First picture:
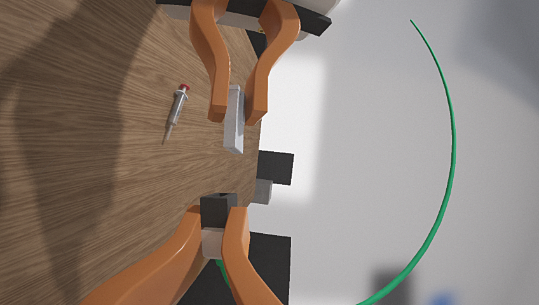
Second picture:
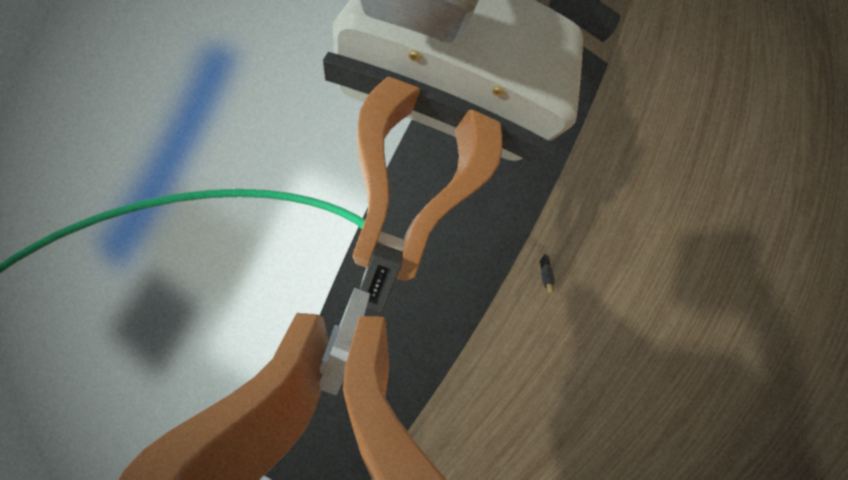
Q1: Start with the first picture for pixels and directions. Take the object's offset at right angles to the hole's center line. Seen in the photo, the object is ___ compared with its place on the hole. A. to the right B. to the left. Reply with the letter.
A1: A
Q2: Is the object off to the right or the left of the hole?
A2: It's off to the right.
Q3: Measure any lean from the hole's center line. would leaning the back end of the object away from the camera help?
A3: no
